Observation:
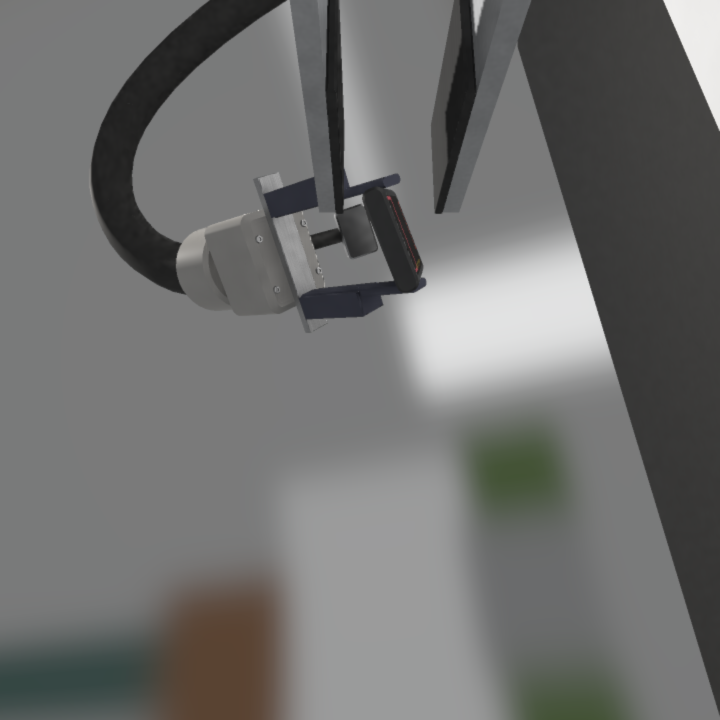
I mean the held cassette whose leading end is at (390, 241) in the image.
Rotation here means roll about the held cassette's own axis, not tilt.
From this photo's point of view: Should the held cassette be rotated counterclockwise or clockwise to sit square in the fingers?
Clockwise
